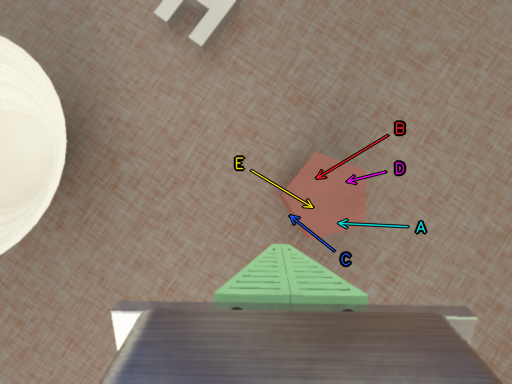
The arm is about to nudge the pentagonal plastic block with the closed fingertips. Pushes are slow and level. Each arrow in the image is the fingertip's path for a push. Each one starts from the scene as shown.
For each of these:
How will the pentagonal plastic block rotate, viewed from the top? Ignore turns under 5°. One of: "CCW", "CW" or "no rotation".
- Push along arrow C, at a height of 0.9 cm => CW
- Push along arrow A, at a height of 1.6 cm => CW
